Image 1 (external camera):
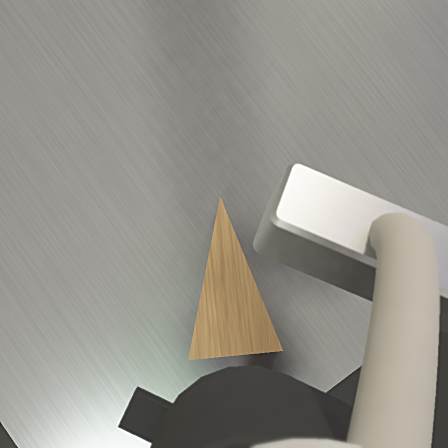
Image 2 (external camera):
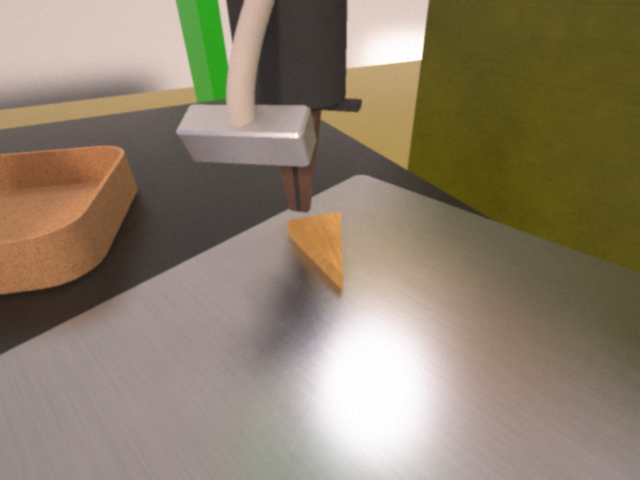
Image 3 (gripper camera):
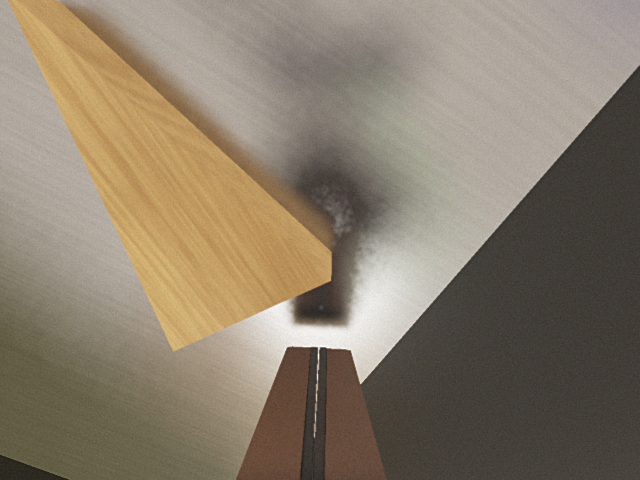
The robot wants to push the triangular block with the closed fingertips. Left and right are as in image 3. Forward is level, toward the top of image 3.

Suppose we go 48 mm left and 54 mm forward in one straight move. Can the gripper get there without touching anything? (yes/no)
no
